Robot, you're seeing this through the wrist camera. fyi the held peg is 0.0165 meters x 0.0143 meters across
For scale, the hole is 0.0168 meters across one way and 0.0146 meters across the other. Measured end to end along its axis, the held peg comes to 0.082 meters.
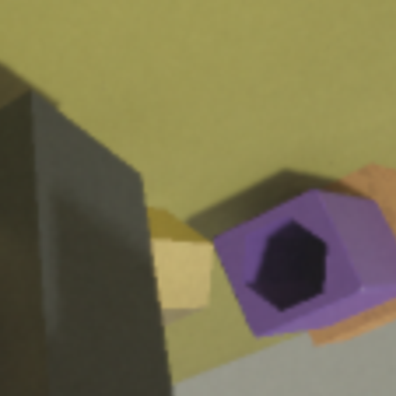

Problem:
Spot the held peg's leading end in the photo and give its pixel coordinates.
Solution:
(161, 269)
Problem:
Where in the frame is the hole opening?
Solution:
(284, 263)
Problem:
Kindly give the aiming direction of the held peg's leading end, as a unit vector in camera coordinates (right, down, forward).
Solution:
[0.51, 0.13, 0.85]
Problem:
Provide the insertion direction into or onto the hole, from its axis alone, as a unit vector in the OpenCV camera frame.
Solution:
[0.56, 0.11, 0.82]
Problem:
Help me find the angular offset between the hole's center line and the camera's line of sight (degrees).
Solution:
19 degrees
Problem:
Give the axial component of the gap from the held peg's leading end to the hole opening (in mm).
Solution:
50 mm
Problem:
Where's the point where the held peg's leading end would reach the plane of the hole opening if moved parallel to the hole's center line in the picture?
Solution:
(286, 268)
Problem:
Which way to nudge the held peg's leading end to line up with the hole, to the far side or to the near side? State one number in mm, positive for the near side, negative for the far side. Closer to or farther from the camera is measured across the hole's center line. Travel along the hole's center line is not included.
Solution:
0
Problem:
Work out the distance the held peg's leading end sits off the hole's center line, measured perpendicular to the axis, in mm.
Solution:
1 mm
